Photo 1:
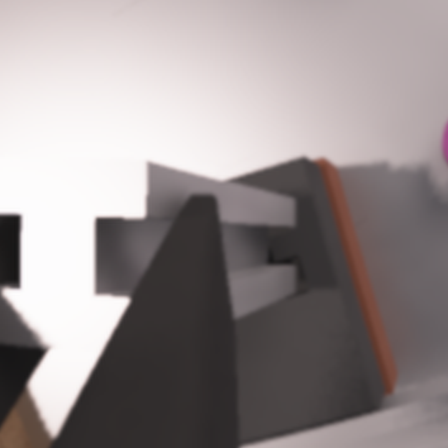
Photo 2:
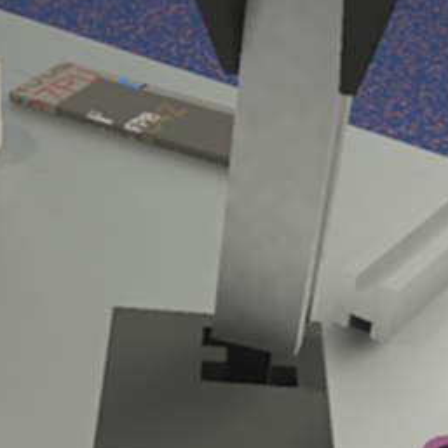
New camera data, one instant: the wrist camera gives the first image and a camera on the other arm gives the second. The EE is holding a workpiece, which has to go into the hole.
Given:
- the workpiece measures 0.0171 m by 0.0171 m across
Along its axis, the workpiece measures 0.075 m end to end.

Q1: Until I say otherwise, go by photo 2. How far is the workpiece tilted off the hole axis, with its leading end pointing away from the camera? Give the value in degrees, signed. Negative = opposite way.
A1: 0
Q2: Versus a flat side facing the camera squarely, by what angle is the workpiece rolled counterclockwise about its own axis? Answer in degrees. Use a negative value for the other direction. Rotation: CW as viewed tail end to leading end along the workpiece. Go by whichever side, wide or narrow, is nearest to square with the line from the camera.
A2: -11
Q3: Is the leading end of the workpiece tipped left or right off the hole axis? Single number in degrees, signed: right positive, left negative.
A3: 0
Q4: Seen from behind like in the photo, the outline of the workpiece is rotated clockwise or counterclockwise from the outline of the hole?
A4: clockwise
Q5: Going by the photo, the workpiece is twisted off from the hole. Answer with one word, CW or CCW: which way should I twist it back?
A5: CCW
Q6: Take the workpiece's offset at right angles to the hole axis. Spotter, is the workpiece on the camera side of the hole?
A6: No
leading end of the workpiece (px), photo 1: (248, 245)
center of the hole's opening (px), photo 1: (247, 256)
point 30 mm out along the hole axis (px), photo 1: (202, 261)
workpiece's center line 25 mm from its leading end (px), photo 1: (210, 247)
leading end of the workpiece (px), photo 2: (264, 325)
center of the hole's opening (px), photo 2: (248, 356)
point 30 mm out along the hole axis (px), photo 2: (265, 229)
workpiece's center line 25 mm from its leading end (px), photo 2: (279, 216)
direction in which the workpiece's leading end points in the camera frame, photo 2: [-0.03, 0.78, 0.62]
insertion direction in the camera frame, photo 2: [-0.03, 0.78, 0.62]
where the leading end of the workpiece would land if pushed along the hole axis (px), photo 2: (260, 352)
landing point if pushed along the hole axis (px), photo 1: (256, 244)
